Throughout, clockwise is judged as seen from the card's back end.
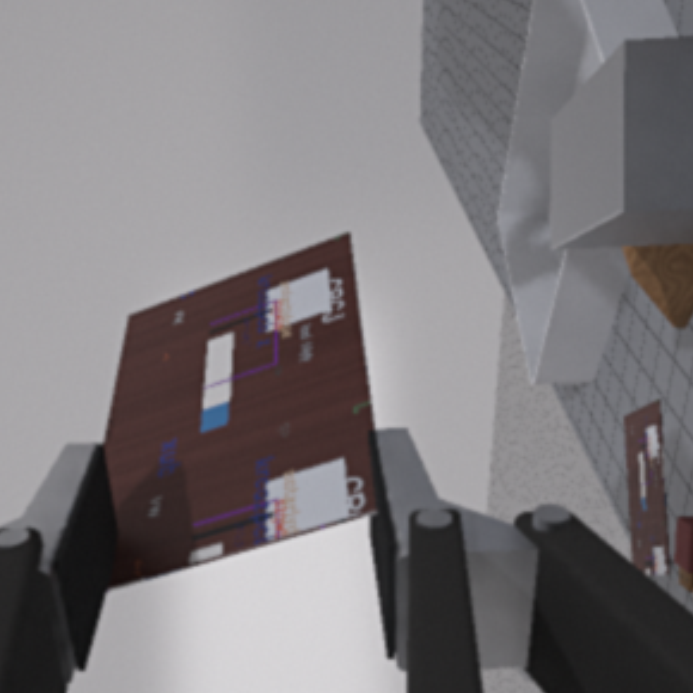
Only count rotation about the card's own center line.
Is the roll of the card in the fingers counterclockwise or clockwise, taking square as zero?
counterclockwise
